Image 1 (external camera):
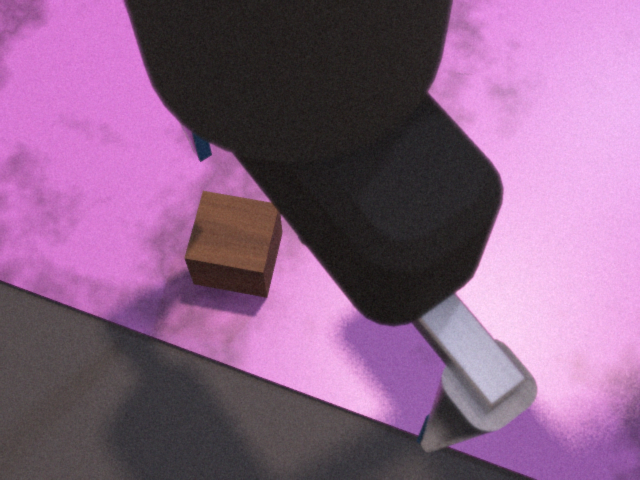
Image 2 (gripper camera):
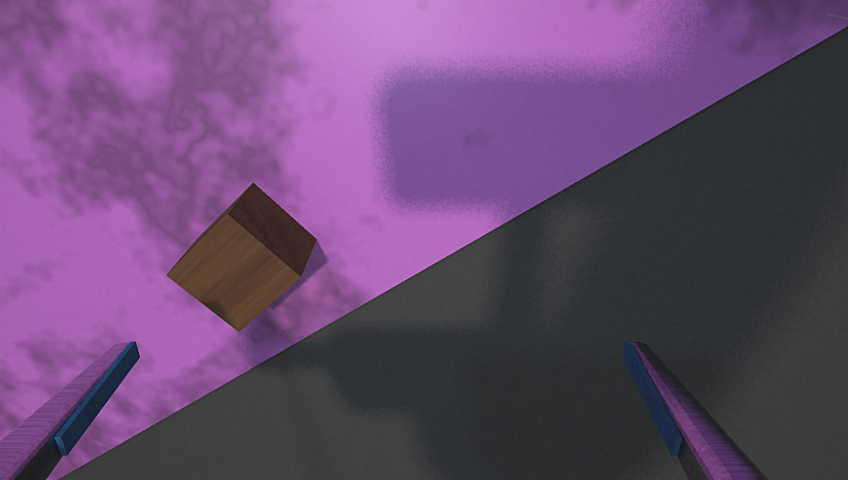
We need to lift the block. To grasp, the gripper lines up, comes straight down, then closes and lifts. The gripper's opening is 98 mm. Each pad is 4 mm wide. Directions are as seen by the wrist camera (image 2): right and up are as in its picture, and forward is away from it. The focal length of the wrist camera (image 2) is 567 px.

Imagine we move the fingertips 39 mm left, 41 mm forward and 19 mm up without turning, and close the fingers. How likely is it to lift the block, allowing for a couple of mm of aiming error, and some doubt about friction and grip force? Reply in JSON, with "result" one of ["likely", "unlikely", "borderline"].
{"result": "likely"}
